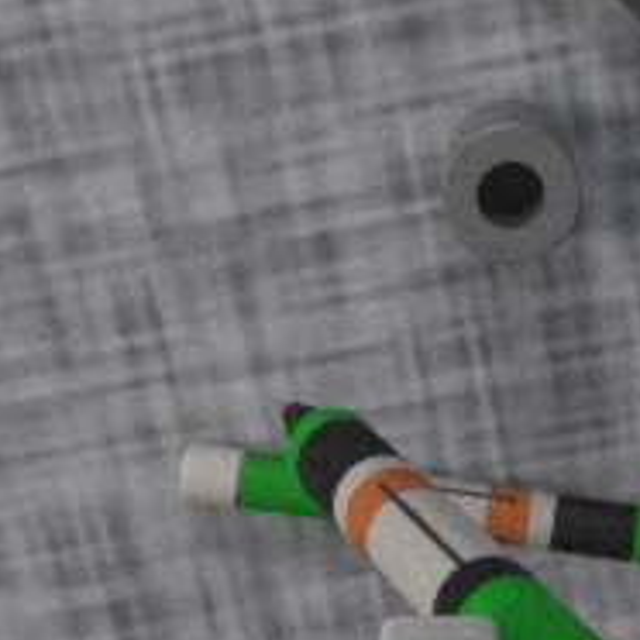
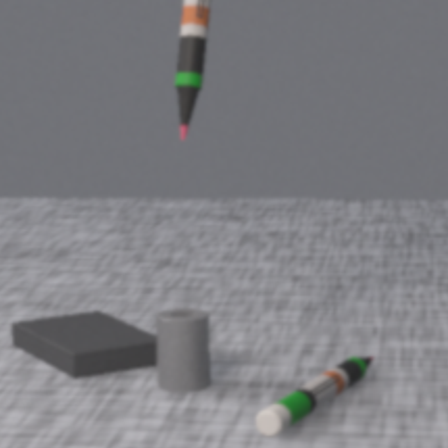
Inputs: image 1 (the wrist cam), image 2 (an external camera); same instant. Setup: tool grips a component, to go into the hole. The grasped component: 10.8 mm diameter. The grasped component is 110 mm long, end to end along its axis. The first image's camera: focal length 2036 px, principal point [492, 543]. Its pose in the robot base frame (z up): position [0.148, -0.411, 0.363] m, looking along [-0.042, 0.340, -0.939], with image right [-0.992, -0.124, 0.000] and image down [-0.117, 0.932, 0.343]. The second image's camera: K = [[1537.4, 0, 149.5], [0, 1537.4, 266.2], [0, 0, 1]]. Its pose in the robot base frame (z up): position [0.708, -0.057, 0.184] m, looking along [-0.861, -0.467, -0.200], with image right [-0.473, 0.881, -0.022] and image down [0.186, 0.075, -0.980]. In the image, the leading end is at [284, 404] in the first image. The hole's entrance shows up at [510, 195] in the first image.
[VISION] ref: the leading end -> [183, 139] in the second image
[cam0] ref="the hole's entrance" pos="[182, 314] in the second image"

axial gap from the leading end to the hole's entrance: 79 mm
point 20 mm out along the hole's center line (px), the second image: [182, 268]
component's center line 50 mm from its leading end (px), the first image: [404, 526]
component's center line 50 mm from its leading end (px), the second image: [195, 18]
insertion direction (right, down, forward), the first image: [0.00, -0.34, 0.94]
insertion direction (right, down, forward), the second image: [0.02, 0.98, 0.20]
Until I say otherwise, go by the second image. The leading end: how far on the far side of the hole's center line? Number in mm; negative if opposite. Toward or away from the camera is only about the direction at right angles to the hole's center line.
-32
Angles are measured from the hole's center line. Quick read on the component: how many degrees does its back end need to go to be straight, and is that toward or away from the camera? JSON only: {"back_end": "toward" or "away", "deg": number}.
{"back_end": "toward", "deg": 19}
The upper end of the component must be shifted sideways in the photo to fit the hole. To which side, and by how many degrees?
Left, 7°
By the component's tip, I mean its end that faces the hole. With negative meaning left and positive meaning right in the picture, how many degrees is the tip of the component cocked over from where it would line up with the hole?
-7°
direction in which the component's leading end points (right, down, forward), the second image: [-0.10, 0.99, -0.13]
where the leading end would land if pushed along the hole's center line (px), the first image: [330, 271]
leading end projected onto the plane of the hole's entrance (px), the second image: [186, 332]
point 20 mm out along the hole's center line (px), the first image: [512, 219]
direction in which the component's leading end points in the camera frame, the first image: [-0.35, -0.32, 0.88]
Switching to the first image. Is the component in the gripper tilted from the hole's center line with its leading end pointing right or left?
left
